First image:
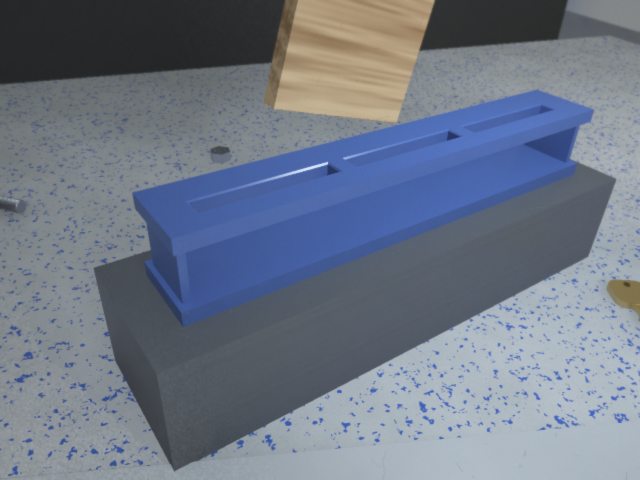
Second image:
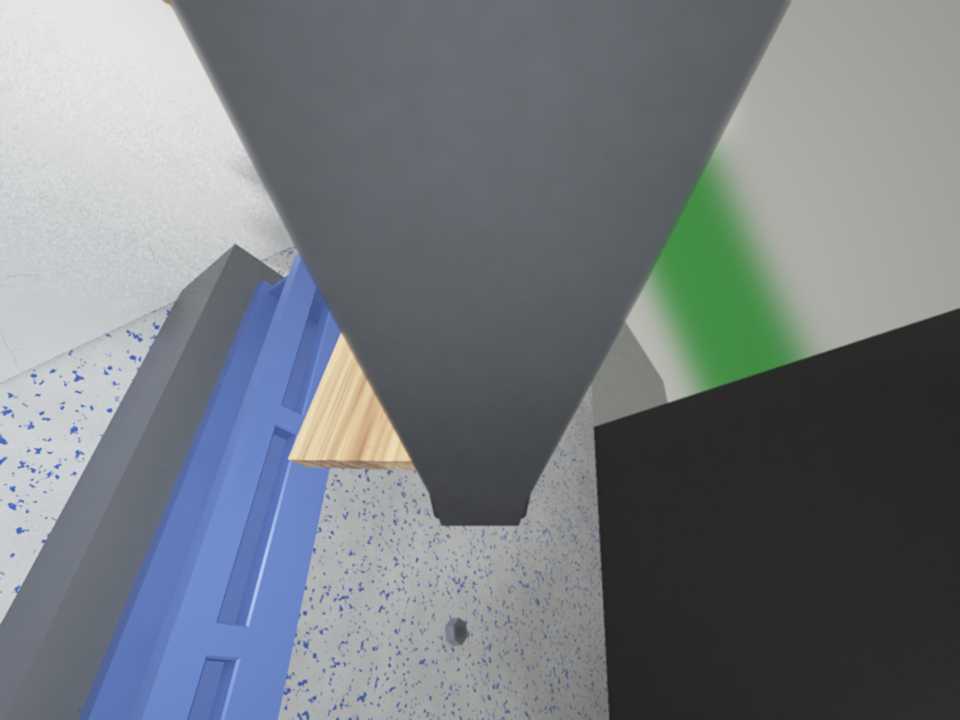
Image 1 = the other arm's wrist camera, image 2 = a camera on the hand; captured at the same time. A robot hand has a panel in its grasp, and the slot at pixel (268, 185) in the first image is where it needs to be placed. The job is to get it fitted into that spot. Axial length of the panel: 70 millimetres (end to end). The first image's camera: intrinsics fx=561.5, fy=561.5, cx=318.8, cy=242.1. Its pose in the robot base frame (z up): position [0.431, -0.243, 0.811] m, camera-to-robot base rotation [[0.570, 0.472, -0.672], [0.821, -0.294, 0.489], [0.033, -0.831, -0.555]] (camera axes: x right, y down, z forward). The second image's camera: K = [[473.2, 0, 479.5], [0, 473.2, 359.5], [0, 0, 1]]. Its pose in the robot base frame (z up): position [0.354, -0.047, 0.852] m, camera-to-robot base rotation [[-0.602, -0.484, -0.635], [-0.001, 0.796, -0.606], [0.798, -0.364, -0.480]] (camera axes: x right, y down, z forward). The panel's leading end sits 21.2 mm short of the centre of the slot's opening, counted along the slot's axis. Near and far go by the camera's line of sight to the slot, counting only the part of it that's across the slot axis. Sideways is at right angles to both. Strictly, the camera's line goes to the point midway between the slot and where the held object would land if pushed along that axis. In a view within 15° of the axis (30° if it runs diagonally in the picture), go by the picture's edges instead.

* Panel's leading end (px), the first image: (334, 114)
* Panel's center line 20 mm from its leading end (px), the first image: (350, 54)
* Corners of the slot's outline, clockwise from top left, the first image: (188, 201), (327, 162), (339, 170), (198, 211)
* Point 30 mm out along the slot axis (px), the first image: (266, 100)
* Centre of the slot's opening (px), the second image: (310, 345)
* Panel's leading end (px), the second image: (331, 380)
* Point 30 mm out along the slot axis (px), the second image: (366, 311)
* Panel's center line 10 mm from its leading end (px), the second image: (350, 377)
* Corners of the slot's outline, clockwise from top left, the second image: (318, 286), (333, 297), (302, 413), (283, 404)
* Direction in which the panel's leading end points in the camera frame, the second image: [-0.78, 0.12, 0.62]
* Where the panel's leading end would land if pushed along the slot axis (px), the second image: (290, 402)
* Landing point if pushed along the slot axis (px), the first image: (331, 169)
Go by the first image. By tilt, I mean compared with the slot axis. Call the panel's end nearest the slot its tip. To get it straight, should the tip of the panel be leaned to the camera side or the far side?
Lean it 9.8° to the far side.
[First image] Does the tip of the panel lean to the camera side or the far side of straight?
It leans to the camera side, by 9.8°.
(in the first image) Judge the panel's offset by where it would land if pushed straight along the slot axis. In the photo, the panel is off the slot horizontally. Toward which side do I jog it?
The left side
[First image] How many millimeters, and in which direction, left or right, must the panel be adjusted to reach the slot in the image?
22 mm, left
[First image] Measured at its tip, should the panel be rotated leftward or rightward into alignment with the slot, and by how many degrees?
Rightward, 12.8°
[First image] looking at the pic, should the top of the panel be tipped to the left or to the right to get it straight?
left
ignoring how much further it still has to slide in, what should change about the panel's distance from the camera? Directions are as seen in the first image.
make it closer
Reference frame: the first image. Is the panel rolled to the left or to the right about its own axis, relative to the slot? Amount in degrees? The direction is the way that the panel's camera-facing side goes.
Right, 0.1°
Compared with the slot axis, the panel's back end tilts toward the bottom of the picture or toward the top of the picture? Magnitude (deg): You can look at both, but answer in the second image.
Down, 10.0°
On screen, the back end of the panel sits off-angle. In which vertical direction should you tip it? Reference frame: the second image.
Up
